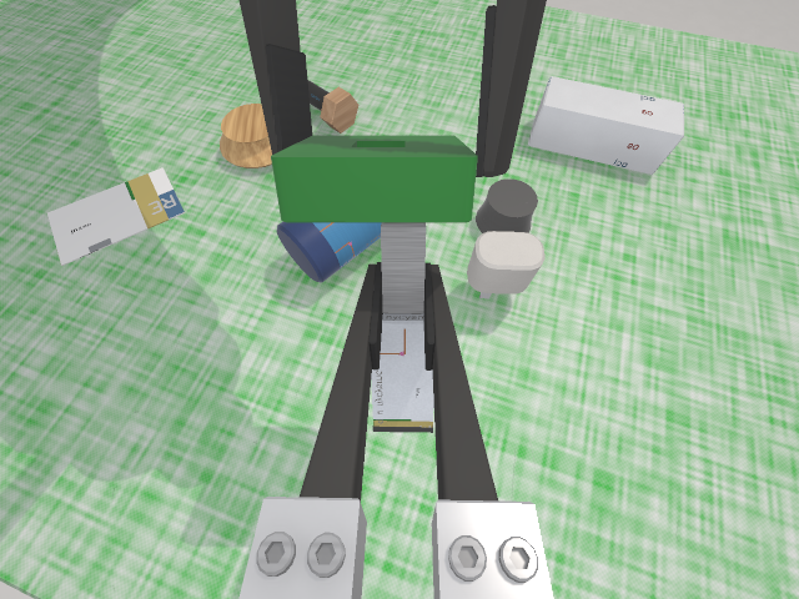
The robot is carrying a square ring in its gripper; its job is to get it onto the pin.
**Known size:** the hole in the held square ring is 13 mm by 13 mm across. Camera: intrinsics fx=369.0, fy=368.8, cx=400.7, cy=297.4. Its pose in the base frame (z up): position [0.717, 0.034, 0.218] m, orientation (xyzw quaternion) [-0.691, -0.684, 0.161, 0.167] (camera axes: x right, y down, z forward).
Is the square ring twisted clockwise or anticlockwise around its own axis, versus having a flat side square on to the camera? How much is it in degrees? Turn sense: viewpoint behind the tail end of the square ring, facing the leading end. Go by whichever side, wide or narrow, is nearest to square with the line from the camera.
clockwise, 3 degrees
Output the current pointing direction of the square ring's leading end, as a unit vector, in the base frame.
[0.56, 0.00, -0.83]
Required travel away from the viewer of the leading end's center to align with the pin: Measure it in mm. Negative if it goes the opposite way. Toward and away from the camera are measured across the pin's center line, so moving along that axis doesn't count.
1.8
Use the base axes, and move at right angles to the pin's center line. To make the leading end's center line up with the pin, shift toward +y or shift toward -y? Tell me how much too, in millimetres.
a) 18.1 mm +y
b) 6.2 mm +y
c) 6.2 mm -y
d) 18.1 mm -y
b
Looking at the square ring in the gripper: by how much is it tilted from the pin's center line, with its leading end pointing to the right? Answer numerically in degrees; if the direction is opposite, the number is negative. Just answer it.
0
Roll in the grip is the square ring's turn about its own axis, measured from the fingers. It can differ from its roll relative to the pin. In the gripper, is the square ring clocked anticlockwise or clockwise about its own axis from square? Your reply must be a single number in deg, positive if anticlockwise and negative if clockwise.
29
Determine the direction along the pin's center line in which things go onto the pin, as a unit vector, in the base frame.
[0.60, 0.00, -0.80]
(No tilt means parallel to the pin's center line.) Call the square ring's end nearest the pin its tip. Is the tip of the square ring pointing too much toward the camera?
No
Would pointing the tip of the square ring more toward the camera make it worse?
No
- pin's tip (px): (403, 218)
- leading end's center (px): (381, 198)
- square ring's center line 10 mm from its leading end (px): (380, 159)
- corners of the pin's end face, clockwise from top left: (385, 214), (422, 214), (423, 223), (383, 223)
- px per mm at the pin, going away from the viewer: 0.9
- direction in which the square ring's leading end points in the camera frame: [0.00, 0.87, 0.49]
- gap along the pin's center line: 6.0 mm
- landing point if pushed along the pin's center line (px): (381, 220)
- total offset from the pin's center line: 6.4 mm
